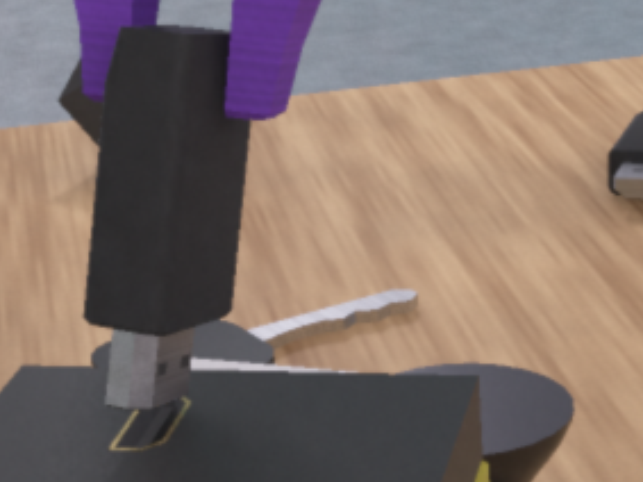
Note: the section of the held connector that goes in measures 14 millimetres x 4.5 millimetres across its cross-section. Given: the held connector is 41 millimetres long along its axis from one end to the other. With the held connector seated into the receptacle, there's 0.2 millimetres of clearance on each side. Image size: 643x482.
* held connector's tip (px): (151,399)
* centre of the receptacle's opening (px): (153,421)
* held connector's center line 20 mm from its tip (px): (168,219)
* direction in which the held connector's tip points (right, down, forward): [-0.10, 0.99, 0.13]
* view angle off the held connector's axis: 78°
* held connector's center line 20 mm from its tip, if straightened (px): (133,228)
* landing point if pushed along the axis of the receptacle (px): (153,420)
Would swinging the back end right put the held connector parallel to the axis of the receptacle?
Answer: no
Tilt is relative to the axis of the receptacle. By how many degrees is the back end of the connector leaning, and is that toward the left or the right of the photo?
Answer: 11°, toward the right.
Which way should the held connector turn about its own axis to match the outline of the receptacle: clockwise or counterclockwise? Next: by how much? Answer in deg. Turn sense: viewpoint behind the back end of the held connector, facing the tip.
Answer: 9° counterclockwise
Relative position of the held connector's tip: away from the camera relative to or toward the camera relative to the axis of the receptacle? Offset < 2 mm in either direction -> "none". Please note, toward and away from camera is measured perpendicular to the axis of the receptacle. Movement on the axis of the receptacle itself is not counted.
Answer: none
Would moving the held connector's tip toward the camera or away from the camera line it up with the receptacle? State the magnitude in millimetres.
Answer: 0.0 mm
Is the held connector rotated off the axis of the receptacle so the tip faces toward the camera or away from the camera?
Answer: toward
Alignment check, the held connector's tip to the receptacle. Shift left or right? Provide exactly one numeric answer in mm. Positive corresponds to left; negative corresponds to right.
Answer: 0.0
